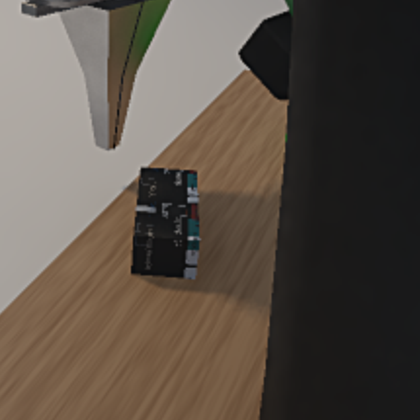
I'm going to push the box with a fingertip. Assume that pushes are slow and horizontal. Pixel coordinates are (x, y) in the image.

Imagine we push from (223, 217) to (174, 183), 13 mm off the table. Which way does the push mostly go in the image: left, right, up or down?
left

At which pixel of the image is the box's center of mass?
(165, 219)

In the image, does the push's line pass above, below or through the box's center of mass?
Above it

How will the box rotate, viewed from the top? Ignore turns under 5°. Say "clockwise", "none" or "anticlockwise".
anticlockwise
